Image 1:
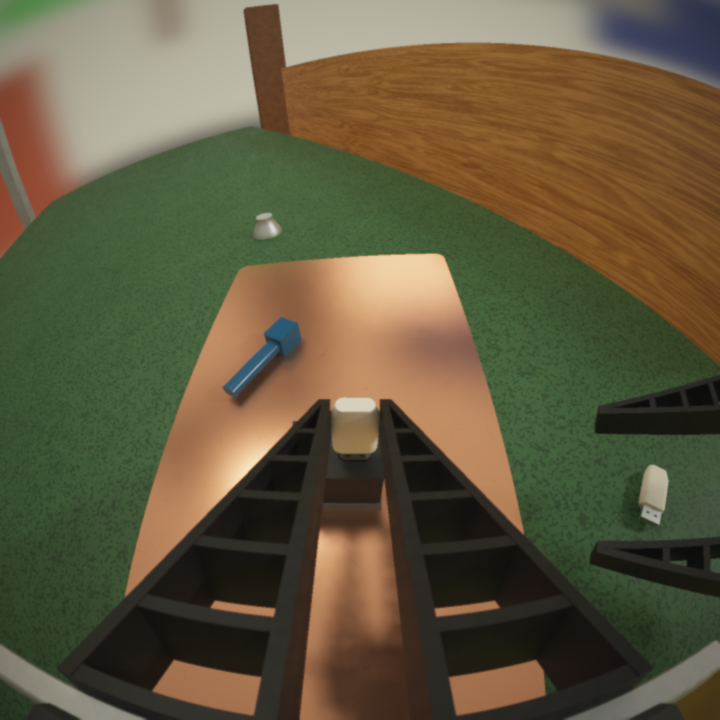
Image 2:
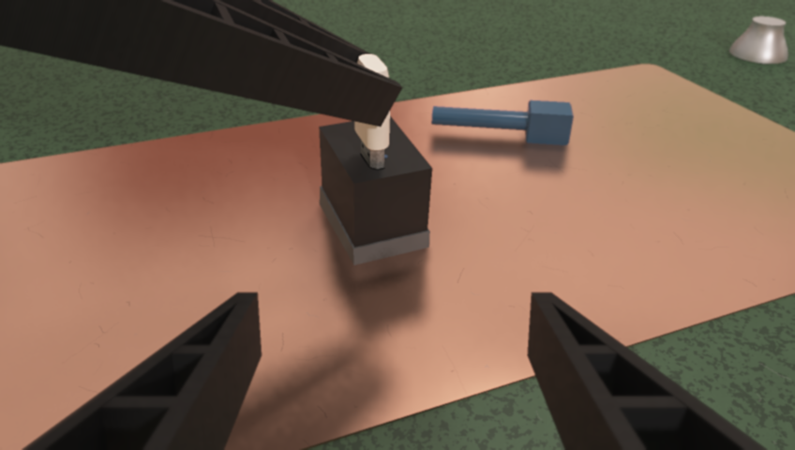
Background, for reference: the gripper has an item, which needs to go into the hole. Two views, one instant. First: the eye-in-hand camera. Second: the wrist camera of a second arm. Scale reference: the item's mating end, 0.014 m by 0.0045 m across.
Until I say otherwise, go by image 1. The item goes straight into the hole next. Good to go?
Yes. It's lined up and straight, so guide it straight in.
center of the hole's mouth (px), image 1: [354, 456]
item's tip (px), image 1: [354, 455]
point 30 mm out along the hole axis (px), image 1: [354, 417]
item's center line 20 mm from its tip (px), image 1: [354, 431]
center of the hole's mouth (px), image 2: [371, 159]
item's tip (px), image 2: [371, 159]
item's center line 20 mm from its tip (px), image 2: [372, 110]
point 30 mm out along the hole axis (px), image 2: [371, 84]
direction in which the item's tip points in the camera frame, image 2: [-0.03, 0.79, 0.62]
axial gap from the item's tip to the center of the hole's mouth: 0.2 mm
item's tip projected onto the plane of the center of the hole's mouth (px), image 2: [371, 159]
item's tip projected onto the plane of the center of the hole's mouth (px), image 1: [354, 456]
